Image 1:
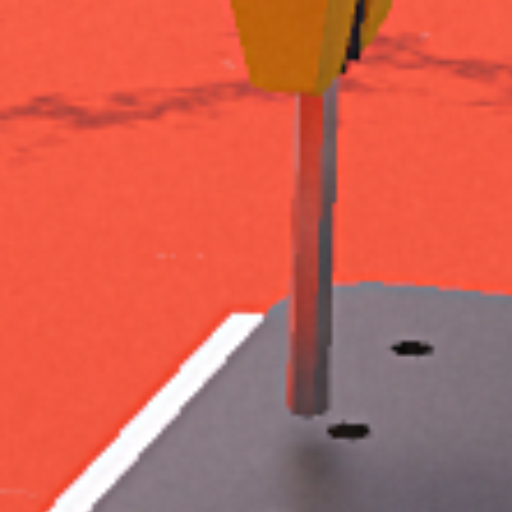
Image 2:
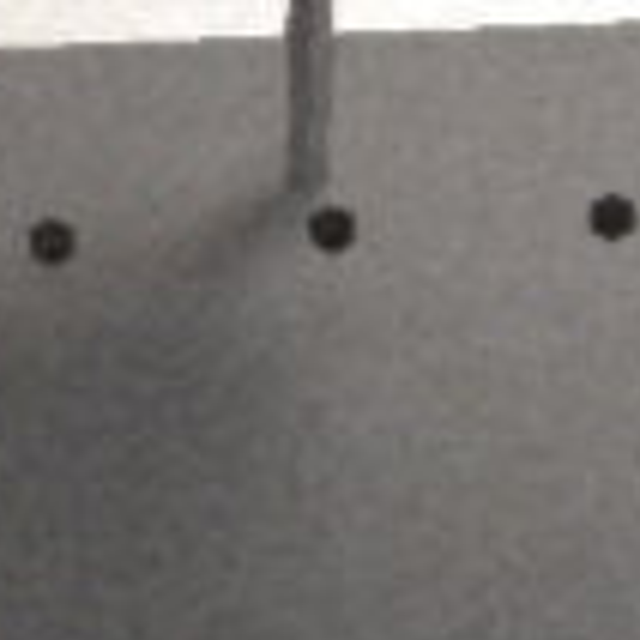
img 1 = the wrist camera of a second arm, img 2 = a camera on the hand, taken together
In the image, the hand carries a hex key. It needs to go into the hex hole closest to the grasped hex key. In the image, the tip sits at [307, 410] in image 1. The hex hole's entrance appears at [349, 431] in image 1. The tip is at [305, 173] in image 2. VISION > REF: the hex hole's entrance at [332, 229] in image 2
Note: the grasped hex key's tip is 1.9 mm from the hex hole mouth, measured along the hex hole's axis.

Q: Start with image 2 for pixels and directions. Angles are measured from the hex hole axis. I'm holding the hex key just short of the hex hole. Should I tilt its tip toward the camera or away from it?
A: Toward the camera.
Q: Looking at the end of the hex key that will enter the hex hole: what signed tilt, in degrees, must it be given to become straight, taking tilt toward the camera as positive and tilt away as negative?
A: 2°
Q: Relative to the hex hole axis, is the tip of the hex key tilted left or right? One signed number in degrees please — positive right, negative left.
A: 2
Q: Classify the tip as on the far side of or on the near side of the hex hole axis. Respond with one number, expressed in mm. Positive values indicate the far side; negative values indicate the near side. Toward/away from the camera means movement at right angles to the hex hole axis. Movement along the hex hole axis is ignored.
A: 2.3
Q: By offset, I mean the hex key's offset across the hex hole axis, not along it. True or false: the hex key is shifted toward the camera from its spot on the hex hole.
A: False
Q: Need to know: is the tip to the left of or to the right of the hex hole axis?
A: Left
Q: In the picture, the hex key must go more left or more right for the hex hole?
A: More right
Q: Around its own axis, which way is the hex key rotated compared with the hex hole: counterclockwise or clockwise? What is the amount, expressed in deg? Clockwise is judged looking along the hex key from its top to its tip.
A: Can't tell exactly from this view: somewhere between 18° clockwise and 11° counterclockwise. A closer look or another angle would help.
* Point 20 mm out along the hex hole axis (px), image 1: [352, 153]
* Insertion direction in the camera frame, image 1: [0.02, 0.97, 0.25]
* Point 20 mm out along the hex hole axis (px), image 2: [354, 35]
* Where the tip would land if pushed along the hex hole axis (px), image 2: [304, 190]
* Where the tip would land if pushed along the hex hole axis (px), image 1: [307, 435]
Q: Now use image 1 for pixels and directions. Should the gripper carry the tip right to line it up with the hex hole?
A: Yes
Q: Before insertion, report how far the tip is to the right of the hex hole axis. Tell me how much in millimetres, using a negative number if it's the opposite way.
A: -2.9
